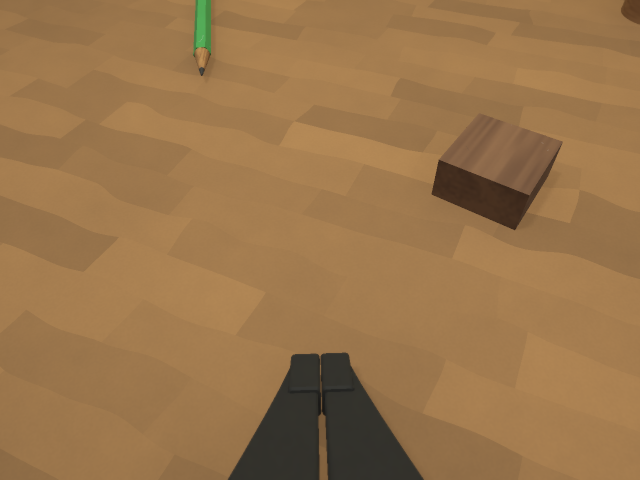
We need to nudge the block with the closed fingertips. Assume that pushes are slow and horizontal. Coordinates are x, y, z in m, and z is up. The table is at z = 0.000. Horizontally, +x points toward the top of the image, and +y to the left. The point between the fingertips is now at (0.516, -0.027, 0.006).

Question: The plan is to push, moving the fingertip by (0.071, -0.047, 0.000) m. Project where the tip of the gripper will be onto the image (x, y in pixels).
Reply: (454, 177)

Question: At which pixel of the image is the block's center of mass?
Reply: (496, 168)

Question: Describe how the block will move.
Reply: It slides, and turns clockwise by about 15° (seen from above).

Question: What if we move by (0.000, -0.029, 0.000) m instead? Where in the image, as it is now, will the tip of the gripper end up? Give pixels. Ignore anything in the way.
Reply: (435, 365)

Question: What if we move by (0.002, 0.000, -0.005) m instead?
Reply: (320, 368)

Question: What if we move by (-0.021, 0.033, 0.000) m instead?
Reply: (172, 455)

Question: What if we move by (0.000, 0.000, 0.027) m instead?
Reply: (318, 304)

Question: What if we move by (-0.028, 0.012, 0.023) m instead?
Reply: (252, 448)

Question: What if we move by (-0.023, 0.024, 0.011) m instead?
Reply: (202, 444)
